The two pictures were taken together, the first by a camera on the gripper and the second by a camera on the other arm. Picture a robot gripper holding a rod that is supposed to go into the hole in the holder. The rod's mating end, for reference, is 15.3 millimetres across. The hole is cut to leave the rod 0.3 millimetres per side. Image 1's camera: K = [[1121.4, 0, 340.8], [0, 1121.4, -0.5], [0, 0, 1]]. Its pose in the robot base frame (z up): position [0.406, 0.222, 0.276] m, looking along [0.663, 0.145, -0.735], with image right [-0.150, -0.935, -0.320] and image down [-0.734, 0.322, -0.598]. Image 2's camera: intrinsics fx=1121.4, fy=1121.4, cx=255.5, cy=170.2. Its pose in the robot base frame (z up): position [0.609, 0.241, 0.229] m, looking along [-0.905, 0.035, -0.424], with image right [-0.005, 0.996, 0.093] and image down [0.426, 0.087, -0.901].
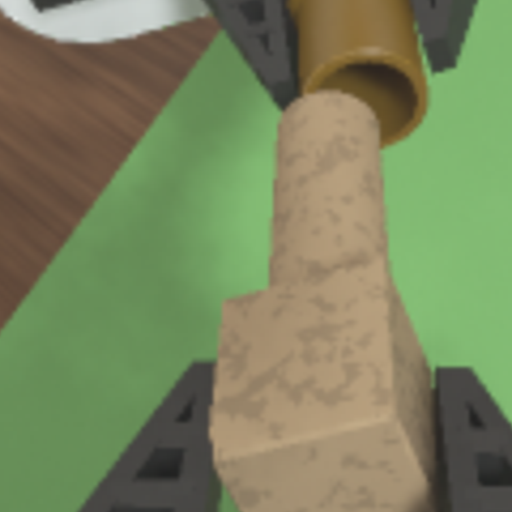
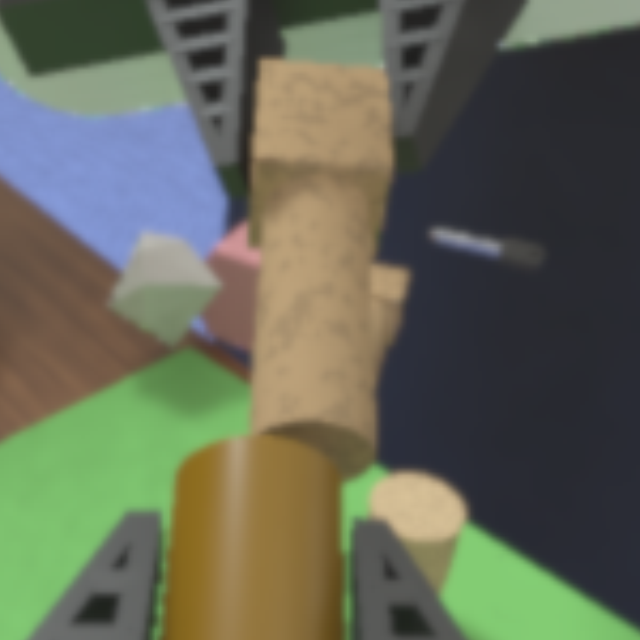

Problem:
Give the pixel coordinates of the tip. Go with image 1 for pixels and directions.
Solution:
(328, 134)
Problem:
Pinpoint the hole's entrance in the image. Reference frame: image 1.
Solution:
(365, 103)
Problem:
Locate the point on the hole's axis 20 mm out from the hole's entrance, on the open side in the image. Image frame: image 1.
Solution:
(376, 194)
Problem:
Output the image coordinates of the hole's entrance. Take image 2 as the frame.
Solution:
(258, 483)
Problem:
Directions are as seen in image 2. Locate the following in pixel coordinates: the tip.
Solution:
(311, 455)
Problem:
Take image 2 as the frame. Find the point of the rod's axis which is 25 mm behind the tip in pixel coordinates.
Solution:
(314, 291)
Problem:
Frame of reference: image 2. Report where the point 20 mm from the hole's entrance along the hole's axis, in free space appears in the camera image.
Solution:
(262, 349)
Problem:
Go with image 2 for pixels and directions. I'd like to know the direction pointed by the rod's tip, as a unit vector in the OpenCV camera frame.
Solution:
[-0.05, 0.71, -0.71]
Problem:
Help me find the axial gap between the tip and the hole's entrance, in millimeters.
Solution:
4 mm
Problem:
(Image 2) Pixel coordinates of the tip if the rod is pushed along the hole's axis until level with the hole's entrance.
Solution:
(311, 487)
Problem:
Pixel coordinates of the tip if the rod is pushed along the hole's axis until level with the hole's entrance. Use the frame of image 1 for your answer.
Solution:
(326, 115)
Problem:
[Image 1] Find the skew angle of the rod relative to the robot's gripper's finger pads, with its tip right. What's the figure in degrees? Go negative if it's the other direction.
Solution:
-1
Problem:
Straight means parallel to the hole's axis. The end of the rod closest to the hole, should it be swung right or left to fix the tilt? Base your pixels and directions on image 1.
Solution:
It should be swung left.
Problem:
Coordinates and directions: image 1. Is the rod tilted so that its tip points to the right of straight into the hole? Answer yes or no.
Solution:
yes
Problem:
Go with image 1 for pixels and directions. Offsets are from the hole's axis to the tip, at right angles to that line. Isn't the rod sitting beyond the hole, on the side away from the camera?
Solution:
Yes
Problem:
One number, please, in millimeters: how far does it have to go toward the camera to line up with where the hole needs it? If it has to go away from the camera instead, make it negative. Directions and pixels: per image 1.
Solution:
+2 mm
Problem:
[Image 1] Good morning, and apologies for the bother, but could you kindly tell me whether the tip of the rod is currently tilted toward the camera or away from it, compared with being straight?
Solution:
Away
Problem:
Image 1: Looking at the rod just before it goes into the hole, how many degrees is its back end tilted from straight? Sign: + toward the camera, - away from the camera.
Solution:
+4°
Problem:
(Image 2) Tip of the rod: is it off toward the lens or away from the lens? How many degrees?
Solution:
Away from the lens, 4°
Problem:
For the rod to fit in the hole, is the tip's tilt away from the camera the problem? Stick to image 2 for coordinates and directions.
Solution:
Yes
